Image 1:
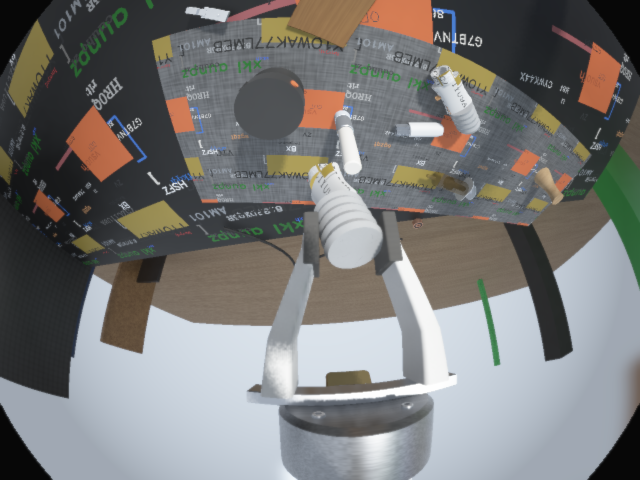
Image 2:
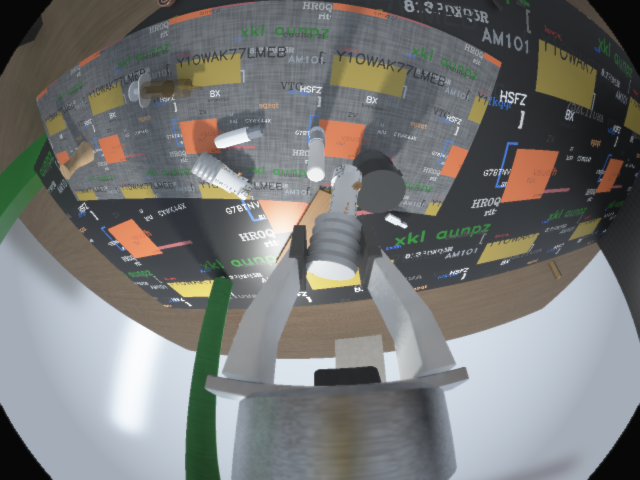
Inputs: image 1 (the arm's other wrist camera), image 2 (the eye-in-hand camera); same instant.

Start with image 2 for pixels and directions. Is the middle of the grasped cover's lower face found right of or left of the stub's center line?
Right

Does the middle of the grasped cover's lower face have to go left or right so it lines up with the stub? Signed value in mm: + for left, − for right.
23

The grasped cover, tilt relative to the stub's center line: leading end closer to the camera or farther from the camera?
Closer

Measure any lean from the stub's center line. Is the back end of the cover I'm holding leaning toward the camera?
No.

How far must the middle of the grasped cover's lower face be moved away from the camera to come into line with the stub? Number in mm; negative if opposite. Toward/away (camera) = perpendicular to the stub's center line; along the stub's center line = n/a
1

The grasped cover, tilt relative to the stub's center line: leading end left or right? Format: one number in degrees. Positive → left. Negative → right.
-13
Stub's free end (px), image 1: (352, 168)
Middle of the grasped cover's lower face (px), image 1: (321, 176)
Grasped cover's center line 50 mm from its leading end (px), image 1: (341, 217)
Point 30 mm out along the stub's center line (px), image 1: (358, 197)
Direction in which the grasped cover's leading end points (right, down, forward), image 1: [-0.21, -0.68, 0.70]
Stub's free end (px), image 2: (316, 174)
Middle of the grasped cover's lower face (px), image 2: (347, 174)
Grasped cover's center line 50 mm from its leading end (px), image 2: (337, 233)
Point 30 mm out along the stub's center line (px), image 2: (315, 199)
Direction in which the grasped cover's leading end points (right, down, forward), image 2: [0.20, -0.87, 0.46]
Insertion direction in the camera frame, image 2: [0.00, -0.75, 0.66]
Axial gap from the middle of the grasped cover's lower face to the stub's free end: 5 mm
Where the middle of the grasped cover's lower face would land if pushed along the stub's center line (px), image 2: (347, 171)
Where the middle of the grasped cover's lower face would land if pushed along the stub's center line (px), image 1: (321, 171)
